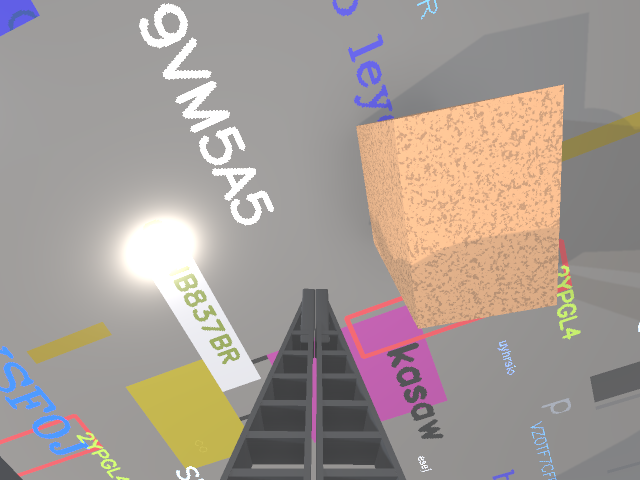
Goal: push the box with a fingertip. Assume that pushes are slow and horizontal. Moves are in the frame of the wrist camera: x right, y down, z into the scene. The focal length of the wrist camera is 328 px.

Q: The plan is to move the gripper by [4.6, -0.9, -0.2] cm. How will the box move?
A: It slides, and turns counterclockwise by about 20° (seen from above).

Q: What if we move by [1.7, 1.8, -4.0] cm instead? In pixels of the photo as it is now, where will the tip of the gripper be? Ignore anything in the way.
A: [365, 373]

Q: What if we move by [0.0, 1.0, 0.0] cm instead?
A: [315, 319]

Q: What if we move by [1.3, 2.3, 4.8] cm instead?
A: [337, 321]

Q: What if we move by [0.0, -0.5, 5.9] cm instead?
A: [316, 272]

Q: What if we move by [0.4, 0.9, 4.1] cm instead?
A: [323, 300]

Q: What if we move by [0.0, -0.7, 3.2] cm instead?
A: [316, 273]

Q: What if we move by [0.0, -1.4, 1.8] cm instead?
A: [315, 263]

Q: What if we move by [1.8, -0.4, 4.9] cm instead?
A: [347, 276]
